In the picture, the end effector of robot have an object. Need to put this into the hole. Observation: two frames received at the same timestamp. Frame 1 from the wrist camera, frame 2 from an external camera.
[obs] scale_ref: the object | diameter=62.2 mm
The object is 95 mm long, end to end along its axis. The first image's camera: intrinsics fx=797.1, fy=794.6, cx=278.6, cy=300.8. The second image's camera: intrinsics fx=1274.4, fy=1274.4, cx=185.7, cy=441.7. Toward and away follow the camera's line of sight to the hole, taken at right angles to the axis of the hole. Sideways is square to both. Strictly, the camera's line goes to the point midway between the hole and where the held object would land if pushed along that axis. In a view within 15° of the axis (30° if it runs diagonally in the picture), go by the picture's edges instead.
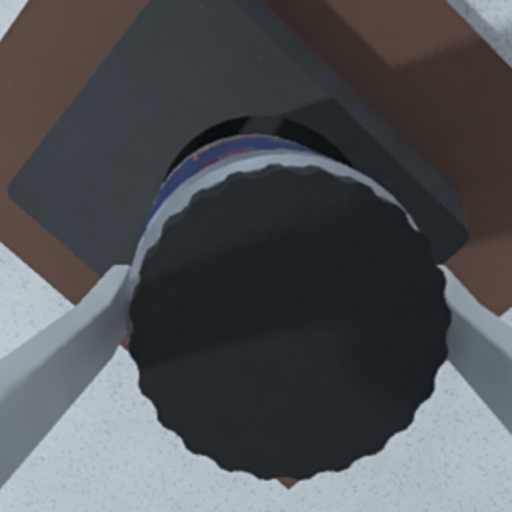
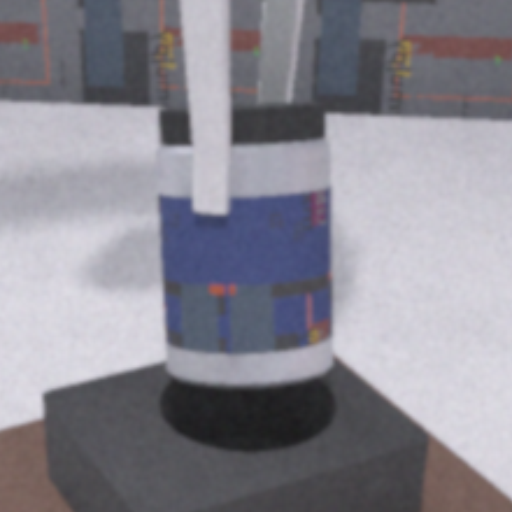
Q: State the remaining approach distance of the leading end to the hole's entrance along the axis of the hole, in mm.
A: 15.0 mm
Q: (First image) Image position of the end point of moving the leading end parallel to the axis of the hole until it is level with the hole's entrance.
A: (262, 225)
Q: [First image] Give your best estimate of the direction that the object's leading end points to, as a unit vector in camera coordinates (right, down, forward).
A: [-0.11, -0.25, 0.96]
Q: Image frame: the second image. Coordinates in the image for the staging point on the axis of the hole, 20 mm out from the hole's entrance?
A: (248, 357)
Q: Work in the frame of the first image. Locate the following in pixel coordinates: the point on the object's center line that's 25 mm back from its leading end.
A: (260, 257)
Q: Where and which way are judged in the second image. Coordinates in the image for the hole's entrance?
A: (247, 402)
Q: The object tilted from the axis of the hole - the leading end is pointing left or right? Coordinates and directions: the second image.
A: right
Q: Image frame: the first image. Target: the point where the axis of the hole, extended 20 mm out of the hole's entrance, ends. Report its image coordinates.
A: (250, 244)
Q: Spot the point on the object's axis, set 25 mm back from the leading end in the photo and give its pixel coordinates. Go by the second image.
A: (247, 302)
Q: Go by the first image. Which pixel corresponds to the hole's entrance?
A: (262, 224)
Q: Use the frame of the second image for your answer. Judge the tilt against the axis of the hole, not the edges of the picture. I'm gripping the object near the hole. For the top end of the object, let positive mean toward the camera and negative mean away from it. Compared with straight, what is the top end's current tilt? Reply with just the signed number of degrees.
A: -17
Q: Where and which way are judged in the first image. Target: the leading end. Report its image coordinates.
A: (253, 240)
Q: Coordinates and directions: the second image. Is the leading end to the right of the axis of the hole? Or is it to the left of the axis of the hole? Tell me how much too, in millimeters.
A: 0.4 mm right
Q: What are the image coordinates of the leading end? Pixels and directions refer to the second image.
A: (249, 368)
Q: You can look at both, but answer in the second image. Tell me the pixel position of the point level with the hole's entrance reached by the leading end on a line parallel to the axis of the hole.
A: (248, 403)
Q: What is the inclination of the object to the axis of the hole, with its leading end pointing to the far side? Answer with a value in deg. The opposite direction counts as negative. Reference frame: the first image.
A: +15
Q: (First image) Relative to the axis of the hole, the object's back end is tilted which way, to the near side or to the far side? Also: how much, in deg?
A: 15° to the near side
